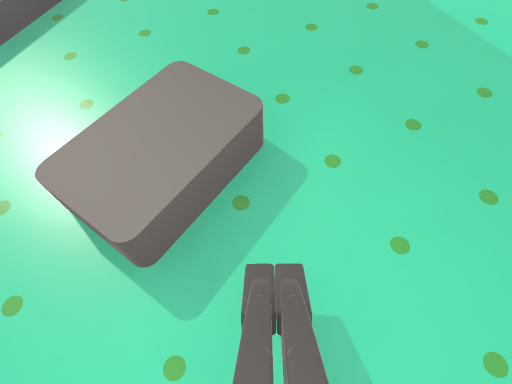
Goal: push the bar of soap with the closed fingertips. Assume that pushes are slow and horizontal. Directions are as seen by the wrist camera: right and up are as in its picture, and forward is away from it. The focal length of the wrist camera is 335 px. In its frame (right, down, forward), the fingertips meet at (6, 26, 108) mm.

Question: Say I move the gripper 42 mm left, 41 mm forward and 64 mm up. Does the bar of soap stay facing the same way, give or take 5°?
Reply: No.

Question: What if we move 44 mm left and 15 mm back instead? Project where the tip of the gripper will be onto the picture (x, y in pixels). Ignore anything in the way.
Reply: (118, 288)

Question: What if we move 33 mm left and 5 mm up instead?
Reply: (171, 257)

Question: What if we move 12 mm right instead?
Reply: (312, 273)
